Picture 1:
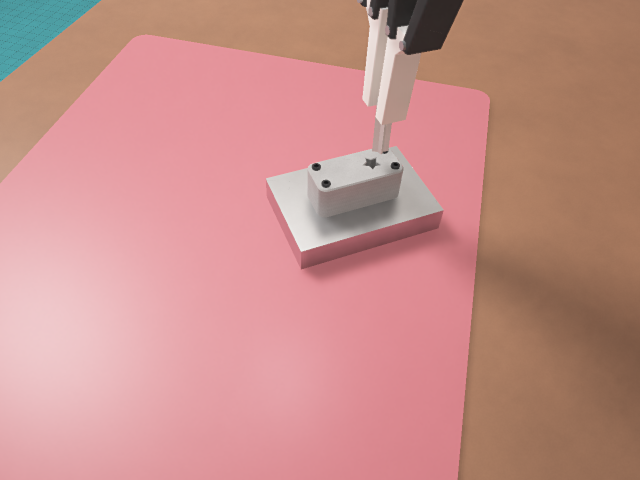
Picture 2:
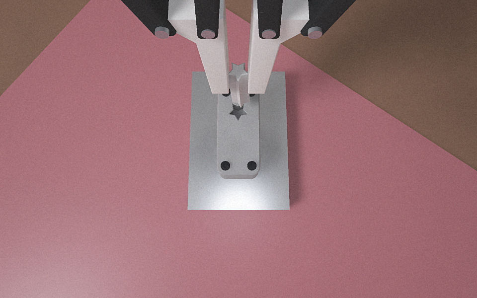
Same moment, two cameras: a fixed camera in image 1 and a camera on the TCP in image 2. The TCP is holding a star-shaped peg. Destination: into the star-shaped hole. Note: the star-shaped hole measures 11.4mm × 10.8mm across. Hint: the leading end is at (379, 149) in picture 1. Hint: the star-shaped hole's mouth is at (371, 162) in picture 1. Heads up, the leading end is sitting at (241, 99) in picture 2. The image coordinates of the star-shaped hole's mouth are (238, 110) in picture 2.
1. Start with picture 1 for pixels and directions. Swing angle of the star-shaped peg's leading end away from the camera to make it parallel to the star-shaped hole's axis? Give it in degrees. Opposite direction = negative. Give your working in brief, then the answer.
Leading end at (379, 149)
10 mm back along its center line: (381, 137)
If it were straight, that would be at (381, 137)
The difference has a component of 0.4 px farther from the camera
At about 1.03 px/mm, that's 0.4 / 1.03 = 0.4 mm
Its rear end leans asin(0.4 / 10) = 2° that way, so its leading end points closer to the camera
Answer: +2
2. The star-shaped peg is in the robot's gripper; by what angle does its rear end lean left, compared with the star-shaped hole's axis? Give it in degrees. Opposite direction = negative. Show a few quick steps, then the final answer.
Leading end at (379, 149)
10 mm back along its center line: (381, 137)
If it were straight, that would be at (381, 137)
The difference has a component of 0.4 px left
At about 1.63 px/mm, that's 0.4 / 1.63 = 0.2 mm
Its rear end leans asin(0.2 / 10) = 1° that way, so its leading end points right
Answer: +1
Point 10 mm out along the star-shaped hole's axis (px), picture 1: (373, 150)
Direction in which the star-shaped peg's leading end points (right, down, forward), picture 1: [-0.01, 0.67, 0.74]
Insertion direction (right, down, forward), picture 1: [-0.03, 0.64, 0.76]
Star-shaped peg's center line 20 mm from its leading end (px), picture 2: (239, 86)
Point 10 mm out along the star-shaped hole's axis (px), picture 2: (238, 105)
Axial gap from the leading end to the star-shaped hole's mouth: 11.2 mm
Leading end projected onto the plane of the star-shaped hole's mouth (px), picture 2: (240, 105)
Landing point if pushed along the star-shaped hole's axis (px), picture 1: (377, 163)
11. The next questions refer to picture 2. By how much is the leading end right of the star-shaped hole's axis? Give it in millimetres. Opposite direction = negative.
+1.7
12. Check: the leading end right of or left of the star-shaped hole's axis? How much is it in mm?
1.7 mm right
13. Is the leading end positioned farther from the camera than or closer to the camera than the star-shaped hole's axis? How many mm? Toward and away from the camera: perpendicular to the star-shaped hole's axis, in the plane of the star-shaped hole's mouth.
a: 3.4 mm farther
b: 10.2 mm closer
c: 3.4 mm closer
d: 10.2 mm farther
a
